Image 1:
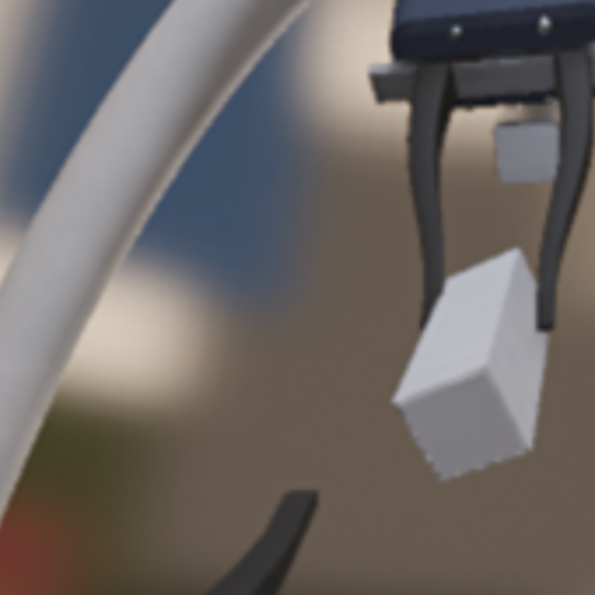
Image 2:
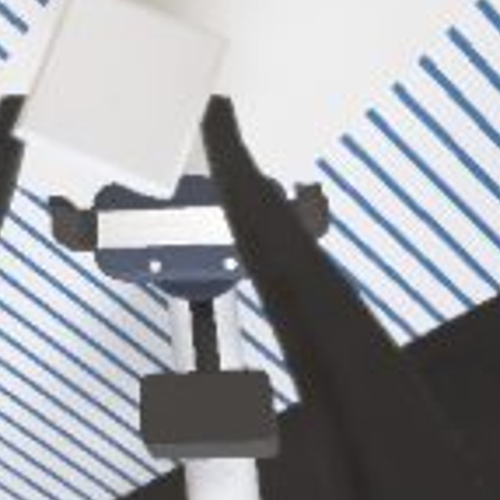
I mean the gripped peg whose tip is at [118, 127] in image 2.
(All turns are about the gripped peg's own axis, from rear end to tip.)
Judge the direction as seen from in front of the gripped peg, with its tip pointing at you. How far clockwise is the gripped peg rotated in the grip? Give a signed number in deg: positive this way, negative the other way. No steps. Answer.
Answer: -22
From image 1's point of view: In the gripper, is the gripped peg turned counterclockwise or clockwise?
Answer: counterclockwise
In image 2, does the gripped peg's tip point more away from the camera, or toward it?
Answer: away
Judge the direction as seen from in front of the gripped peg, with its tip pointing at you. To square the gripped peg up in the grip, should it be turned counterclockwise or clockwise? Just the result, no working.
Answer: clockwise
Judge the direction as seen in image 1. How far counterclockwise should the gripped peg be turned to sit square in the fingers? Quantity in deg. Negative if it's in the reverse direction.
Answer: -22
